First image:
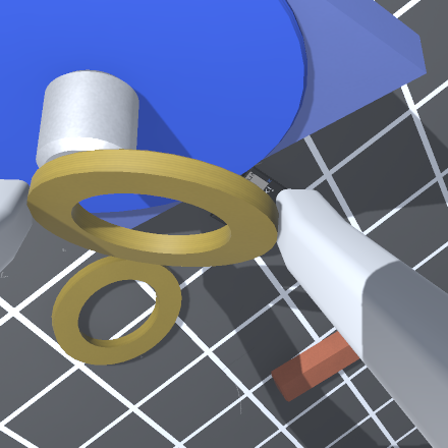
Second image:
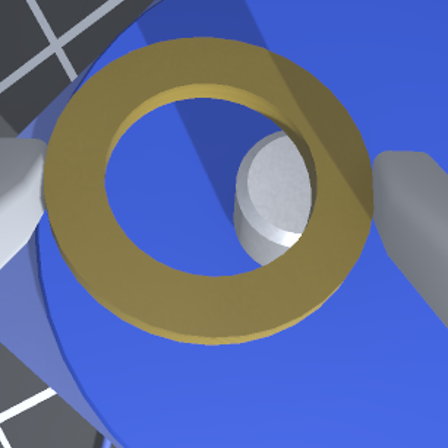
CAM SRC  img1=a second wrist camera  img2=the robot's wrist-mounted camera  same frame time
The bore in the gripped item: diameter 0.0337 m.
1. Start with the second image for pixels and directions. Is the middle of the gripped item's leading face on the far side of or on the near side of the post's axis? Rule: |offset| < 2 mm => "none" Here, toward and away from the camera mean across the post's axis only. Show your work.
The second image: leading end at [208, 187], post at [300, 182]
The first image: leading end at [153, 206], post at [85, 171]
Let g be the gap along the axis, d the offset away from the second image's camera, and s the offset to the right in the second image
s ≈ -15.2 mm
In the second image it looks -4.6 mm out along the axis: 0.37 g + 0.92 d + 0.13 s = -4.6
In the first image it looks 5.9 mm out along the axis: 0.87 g + 0.49 d + 0.01 s = 5.9
Solving: g = 11.1 mm, d = -7.3 mm
Answer: near side
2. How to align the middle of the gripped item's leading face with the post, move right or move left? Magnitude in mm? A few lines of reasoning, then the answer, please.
Leading end at [208, 187], post at [300, 182]
Gap along the axis ≈ 11.0 mm
Pushed straight on, it lands at [209, 209]
Its miss has a component of 87.3 px left
Scale that way ≈ 5.74 px/mm
Offset = 87.3 / 5.74 = 15.2 mm
Answer: right, 15.2 mm
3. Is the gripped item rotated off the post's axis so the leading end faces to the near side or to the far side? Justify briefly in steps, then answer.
Leading end at [208, 187]
10 mm back along its center line: [215, 159]
If it were straight, that would be at [208, 164]
The difference has a component of 5.7 px to the far side
At about 6.12 px/mm, that's 5.7 / 6.12 = 0.9 mm
Its rear end leans asin(0.9 / 10) = 5° that way, so its leading end points to the near side
Answer: near side
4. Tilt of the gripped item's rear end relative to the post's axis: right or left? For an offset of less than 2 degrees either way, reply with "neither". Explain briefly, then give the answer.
Leading end at [208, 187]
10 mm back along its center line: [215, 159]
If it were straight, that would be at [208, 164]
The difference has a component of 6.0 px right
At about 6.6 px/mm, that's 6.0 / 6.6 = 0.9 mm
Its rear end leans asin(0.9 / 10) = 5° that way, so its leading end points left
Answer: right
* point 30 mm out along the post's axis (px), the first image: [73, 298]
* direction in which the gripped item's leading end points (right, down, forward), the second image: [-0.10, 0.44, 0.89]
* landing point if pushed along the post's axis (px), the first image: [155, 161]
